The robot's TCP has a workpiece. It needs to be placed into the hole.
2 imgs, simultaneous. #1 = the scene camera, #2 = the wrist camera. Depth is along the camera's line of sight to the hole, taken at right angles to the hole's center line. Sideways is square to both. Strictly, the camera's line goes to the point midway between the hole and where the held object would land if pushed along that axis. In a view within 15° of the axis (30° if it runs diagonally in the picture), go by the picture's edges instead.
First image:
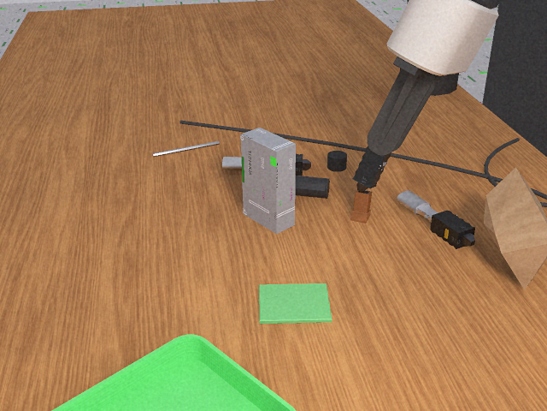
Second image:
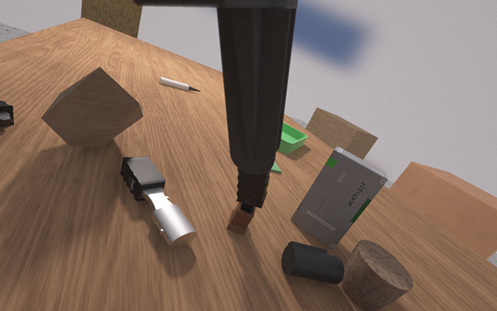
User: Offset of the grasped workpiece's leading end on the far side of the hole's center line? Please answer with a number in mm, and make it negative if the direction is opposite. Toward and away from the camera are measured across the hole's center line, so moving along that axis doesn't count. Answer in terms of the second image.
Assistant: +3.3
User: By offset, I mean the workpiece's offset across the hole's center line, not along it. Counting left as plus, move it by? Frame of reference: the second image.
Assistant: 1.5 mm
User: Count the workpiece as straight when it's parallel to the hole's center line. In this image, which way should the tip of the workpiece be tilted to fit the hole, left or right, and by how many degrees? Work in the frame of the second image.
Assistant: Left, 16 degrees
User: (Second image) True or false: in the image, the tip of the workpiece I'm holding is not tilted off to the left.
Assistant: True
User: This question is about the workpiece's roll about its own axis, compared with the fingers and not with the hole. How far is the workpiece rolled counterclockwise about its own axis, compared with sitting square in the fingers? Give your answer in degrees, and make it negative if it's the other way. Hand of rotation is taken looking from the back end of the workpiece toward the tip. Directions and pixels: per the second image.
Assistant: -2
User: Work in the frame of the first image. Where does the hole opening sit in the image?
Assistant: x=363, y=191
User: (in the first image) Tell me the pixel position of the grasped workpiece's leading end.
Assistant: x=360, y=190
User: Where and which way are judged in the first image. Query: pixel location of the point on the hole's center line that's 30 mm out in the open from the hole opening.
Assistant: x=368, y=155
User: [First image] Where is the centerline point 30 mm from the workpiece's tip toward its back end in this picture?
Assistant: x=375, y=157
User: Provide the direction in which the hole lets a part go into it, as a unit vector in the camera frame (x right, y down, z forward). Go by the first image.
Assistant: [-0.09, 0.96, 0.27]
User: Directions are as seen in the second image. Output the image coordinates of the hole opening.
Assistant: x=247, y=207
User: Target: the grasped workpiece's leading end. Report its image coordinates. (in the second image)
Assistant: x=251, y=204
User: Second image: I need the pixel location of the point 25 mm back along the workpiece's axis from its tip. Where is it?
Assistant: x=254, y=177
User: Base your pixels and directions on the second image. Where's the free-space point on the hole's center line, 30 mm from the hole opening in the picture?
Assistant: x=264, y=177
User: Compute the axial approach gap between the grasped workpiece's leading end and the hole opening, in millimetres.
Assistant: 0.8 mm
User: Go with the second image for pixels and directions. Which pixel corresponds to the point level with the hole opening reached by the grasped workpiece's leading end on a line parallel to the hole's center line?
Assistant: x=251, y=204
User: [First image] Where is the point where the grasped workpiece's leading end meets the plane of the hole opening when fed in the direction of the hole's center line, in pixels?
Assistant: x=360, y=191
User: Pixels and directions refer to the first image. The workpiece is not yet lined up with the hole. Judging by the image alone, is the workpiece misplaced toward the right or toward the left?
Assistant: Toward the left
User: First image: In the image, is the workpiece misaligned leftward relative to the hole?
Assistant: Yes
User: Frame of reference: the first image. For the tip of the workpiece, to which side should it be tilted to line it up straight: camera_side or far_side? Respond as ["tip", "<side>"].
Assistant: ["tip", "camera_side"]
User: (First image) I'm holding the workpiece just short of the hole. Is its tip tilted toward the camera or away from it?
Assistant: Away from the camera.
